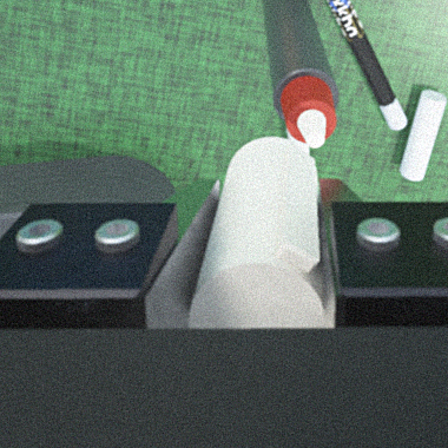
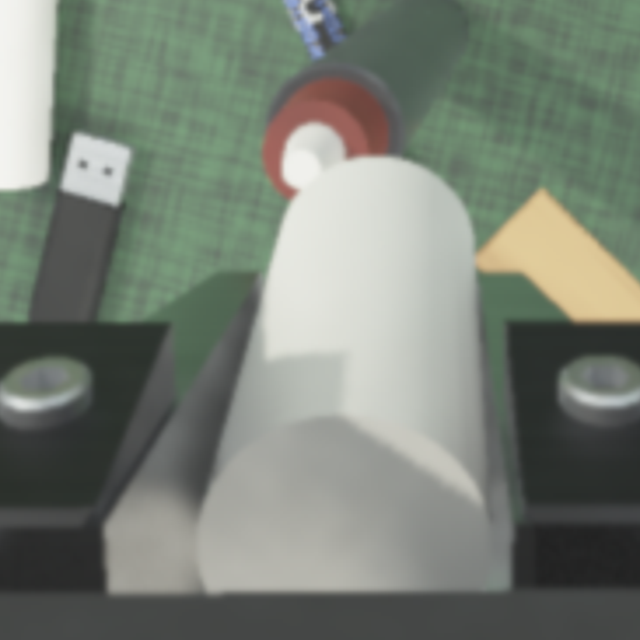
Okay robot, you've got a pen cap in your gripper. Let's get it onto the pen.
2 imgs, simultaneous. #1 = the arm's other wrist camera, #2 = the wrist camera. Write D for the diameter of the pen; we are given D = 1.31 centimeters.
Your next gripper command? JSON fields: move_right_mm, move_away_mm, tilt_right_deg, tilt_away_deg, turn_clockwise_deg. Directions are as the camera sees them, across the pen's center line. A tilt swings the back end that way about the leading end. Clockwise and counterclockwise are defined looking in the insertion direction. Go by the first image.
{"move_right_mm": 10.0, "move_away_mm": 4.1, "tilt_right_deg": 4, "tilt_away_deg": 10, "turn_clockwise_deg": 0}
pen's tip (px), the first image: (315, 139)
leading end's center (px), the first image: (272, 178)
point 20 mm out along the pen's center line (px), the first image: (327, 195)
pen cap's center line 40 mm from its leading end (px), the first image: (257, 323)
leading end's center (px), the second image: (377, 246)
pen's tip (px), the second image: (301, 169)
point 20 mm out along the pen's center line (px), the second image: (255, 220)
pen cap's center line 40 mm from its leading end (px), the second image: (344, 546)
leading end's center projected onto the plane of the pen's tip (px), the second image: (401, 198)
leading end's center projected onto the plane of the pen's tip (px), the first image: (268, 131)
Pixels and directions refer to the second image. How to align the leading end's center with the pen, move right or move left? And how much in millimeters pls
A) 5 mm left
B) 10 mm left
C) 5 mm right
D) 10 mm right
B
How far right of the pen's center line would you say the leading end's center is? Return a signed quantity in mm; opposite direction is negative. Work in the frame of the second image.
+10
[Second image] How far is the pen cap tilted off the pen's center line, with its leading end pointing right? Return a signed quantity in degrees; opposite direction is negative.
-5
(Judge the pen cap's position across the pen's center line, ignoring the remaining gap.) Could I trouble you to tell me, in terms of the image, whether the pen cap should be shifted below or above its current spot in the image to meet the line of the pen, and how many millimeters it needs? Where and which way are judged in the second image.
Above, 3 mm
